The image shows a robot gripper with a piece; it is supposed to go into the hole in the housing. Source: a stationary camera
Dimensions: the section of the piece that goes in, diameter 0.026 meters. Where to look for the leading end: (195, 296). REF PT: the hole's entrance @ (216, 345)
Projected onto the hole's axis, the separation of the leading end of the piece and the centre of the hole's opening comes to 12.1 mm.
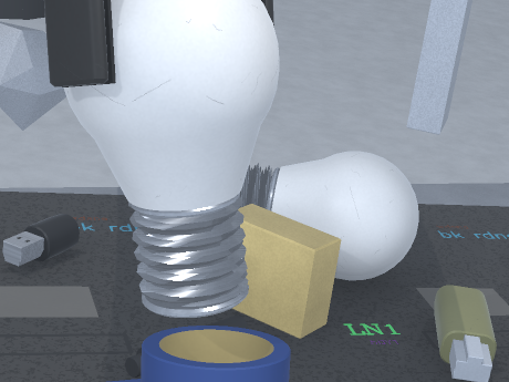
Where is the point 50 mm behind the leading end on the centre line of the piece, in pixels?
(173, 86)
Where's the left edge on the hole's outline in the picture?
(159, 343)
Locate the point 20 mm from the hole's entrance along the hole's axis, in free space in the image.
(220, 263)
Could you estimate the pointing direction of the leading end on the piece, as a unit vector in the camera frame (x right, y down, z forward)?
[0.05, 0.90, 0.42]
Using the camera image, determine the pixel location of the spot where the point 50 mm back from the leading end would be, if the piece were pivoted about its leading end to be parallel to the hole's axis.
(203, 80)
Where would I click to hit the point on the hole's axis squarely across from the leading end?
(218, 296)
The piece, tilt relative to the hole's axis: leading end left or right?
right
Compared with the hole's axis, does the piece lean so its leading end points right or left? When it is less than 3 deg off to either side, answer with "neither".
right
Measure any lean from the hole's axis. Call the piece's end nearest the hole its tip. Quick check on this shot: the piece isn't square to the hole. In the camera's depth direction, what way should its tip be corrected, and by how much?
Toward the camera, 9°
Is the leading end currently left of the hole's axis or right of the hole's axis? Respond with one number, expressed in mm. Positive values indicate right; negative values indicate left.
-5.4
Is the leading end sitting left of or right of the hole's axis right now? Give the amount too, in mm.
left, 5.4 mm
